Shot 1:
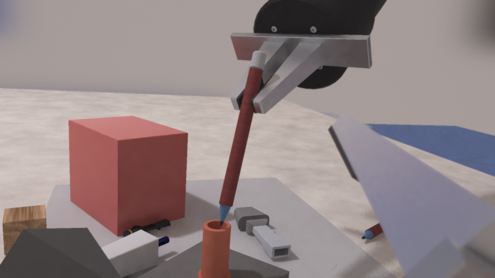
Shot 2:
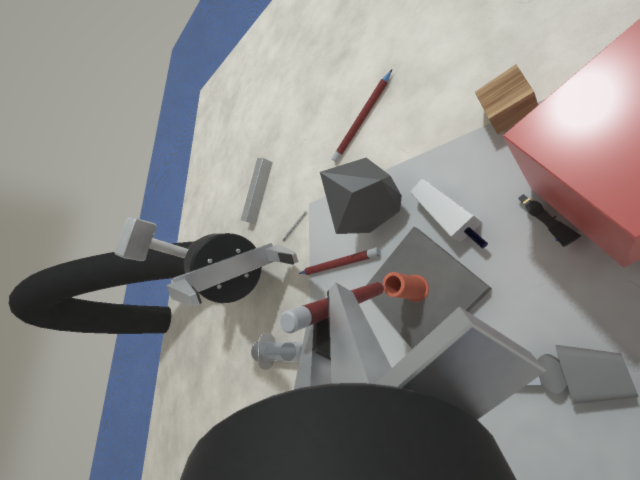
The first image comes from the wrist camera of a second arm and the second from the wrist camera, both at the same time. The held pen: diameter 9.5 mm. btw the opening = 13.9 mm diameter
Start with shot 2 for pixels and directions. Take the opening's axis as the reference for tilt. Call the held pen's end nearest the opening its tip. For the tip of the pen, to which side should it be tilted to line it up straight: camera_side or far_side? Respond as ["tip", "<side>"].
["tip", "camera_side"]
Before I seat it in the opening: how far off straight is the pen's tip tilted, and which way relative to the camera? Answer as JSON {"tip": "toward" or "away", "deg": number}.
{"tip": "away", "deg": 14}
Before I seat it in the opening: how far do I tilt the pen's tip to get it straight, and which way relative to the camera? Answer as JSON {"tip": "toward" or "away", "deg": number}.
{"tip": "toward", "deg": 14}
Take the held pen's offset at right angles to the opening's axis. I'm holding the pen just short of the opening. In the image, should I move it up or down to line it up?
up
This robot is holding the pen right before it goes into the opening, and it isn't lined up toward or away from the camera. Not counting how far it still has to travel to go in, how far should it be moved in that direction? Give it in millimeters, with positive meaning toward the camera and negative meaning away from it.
+6.2 mm
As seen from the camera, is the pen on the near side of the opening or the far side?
far
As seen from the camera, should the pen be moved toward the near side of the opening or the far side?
near
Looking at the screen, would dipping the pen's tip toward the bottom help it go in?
Yes
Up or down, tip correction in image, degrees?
Down 10°
